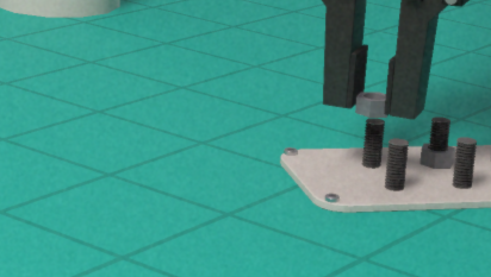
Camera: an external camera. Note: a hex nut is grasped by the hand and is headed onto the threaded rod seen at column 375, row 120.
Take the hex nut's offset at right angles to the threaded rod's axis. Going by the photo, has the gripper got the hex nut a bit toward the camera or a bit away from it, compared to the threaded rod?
A bit toward the camera, 9.5 mm.

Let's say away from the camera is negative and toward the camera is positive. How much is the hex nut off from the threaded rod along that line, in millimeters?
+9.5 mm

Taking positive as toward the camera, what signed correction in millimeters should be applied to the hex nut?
-9.5 mm

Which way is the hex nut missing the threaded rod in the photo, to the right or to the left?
It's missing it to the left.
